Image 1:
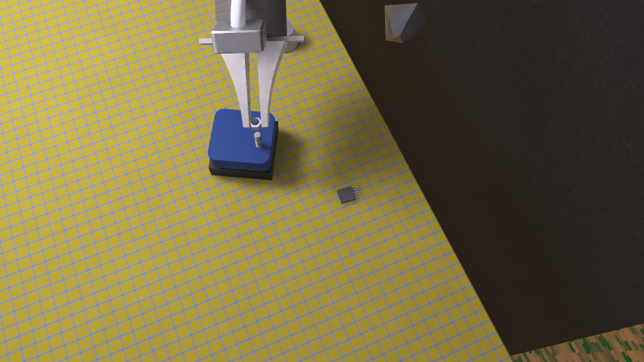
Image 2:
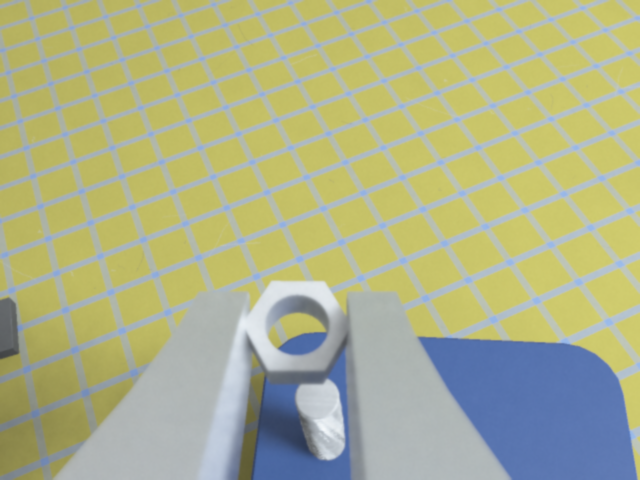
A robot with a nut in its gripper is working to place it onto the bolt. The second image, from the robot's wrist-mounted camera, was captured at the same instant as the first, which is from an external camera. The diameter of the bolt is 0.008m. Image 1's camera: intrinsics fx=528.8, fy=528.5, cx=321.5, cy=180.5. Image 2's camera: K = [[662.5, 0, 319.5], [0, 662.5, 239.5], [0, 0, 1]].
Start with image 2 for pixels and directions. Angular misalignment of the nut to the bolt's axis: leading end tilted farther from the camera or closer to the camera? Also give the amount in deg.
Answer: 5° farther

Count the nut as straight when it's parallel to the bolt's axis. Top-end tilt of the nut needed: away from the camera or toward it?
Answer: The top end needs tilting 5° away from the camera.

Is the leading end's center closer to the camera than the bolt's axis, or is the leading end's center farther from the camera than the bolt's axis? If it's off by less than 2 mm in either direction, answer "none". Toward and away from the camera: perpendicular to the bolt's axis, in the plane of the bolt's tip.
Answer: none

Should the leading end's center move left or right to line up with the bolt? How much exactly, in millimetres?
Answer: 1.0 mm right

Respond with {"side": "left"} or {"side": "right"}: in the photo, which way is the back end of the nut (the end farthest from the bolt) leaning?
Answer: {"side": "right"}

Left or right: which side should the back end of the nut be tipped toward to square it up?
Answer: Left
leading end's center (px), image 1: (256, 125)
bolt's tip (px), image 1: (257, 134)
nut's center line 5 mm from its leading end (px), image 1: (255, 123)
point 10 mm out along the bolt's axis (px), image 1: (256, 130)
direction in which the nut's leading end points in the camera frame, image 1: [0.07, 0.45, 0.89]
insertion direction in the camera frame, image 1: [-0.02, 0.39, 0.92]
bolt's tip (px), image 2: (316, 397)
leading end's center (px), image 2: (297, 341)
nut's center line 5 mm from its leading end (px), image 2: (297, 329)
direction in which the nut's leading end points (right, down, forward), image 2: [-0.02, 0.47, 0.88]
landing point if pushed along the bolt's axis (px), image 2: (310, 395)
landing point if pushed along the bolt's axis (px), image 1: (258, 134)

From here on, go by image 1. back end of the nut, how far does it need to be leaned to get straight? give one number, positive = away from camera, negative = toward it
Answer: -5°

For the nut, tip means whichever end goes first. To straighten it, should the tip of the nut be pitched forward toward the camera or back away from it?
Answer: The tip should be pitched back away from the camera.

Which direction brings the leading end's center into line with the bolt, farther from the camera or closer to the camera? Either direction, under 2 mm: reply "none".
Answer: none
